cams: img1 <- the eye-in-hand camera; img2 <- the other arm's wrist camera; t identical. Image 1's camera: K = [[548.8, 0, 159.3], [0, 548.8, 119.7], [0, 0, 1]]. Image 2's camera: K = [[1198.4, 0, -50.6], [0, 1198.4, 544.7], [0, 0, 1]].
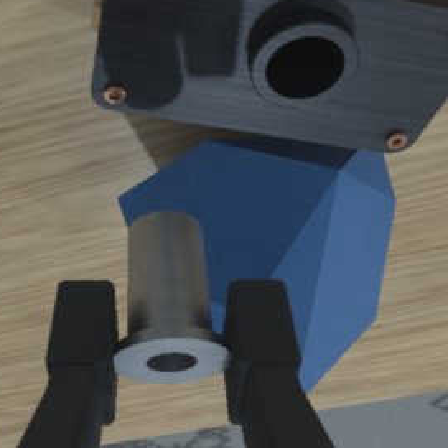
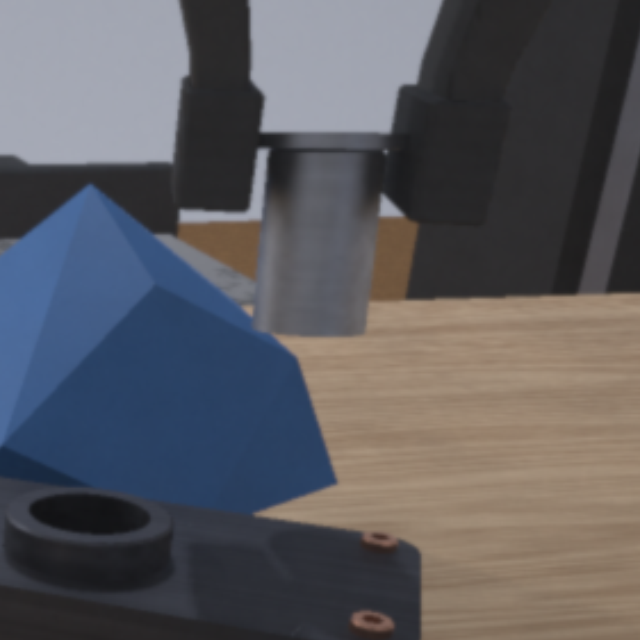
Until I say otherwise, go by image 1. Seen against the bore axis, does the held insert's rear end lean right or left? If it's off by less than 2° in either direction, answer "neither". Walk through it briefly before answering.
Tip at (164, 232)
20 mm back along its center line: (169, 326)
If it were straight, that would be at (166, 324)
The difference has a component of 2.3 px right
At about 5.44 px/mm, that's 2.3 / 5.44 = 0.4 mm
Its rear end leans asin(0.4 / 20) = 1° that way, so its tip points left
=> neither
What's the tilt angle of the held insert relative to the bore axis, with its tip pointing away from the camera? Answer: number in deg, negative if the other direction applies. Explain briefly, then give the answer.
If it were straight, the held insert would be seen about 54° from end-on
It's seen about 58° from end-on
Its rear end leans 58 - 54 = 4° away from the camera, so its tip points toward the camera
=> -4
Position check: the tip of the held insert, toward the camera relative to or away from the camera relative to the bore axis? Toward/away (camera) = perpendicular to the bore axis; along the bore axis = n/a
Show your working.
Image 1: tip at (164, 232), bore at (304, 69)
Image 2: tip at (307, 329), bore at (89, 513)
Let g be the gap along the axis, d the offset away from image 1's camera, and s the offset to the right in image 1
s ≈ -33.1 mm
In image 1 it looks 23.2 mm out along the axis: 0.64 g + 0.75 d + 0.17 s = 23.2
In image 2 it looks 28.5 mm out along the axis: 0.94 g + 0.33 d - 0.06 s = 28.5
Solving: g = 21.0 mm, d = 20.5 mm
=> away
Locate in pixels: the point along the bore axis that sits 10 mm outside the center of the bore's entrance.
(315, 101)
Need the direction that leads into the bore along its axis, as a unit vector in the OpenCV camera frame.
[-0.01, -0.68, 0.74]
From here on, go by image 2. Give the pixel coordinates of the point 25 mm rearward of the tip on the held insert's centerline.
(327, 144)
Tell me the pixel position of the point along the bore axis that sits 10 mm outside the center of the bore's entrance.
(95, 439)
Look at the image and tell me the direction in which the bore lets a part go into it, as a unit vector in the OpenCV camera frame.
[-0.04, 0.93, 0.36]
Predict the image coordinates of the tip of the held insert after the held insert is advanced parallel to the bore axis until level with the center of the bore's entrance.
(287, 469)
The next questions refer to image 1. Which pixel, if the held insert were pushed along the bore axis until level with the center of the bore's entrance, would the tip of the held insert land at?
(163, 159)
